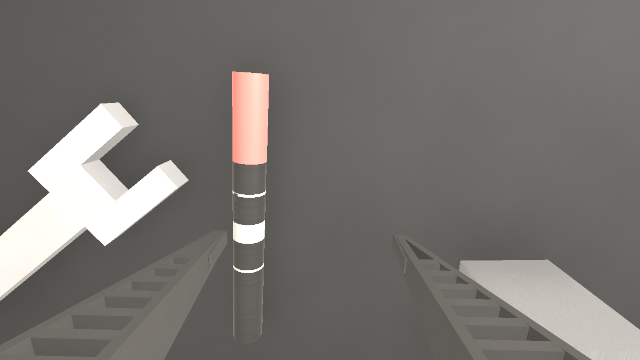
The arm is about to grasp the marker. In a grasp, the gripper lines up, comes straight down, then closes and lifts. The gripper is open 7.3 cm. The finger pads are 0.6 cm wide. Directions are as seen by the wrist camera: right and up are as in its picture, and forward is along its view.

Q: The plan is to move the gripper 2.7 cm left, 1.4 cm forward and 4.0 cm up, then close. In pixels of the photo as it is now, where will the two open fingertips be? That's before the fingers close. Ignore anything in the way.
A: [179, 150] and [329, 153]

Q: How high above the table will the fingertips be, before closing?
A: 0.6 cm

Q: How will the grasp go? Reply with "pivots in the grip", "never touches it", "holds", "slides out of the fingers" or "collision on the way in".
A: holds

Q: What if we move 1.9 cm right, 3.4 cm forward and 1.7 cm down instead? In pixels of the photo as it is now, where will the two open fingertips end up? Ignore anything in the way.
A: [280, 255] and [413, 259]

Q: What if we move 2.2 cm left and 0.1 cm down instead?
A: [177, 239] and [342, 243]

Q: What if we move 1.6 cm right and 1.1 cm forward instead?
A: [266, 232] and [420, 236]

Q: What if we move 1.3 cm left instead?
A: [197, 236] and [363, 240]
